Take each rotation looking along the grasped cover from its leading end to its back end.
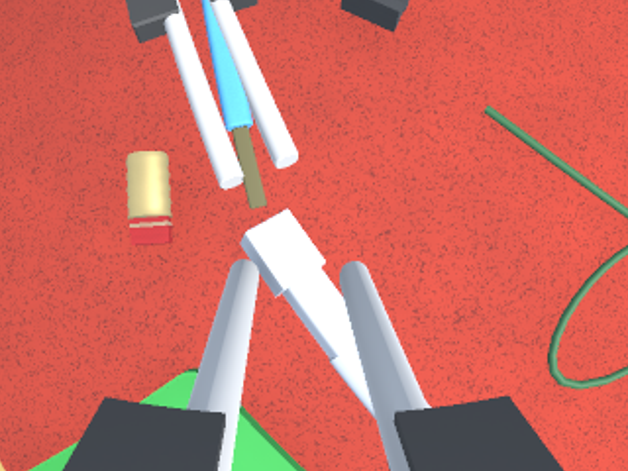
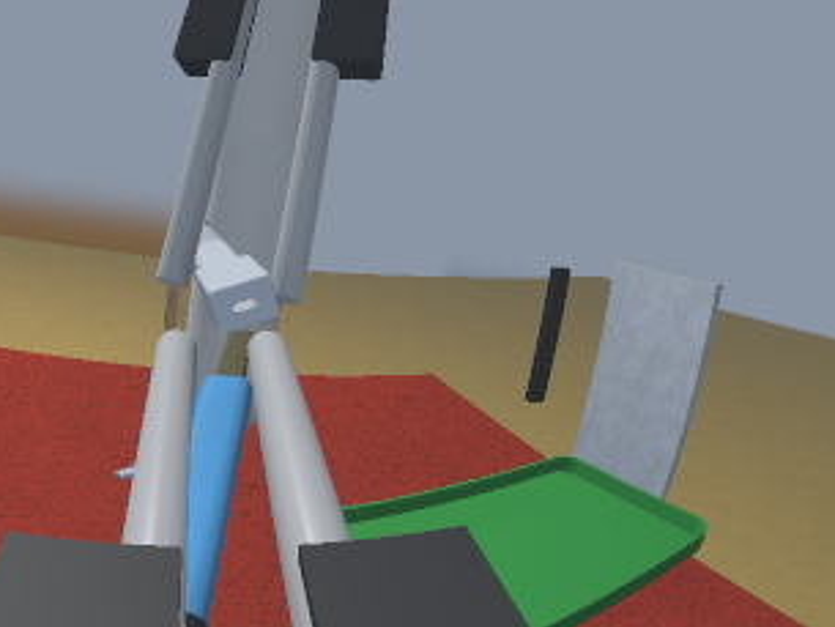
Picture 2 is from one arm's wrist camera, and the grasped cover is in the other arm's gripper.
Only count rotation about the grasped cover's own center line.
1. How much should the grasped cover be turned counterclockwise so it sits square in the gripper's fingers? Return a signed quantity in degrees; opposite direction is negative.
-16

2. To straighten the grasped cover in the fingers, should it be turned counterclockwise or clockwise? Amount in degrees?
Clockwise, 16 deg
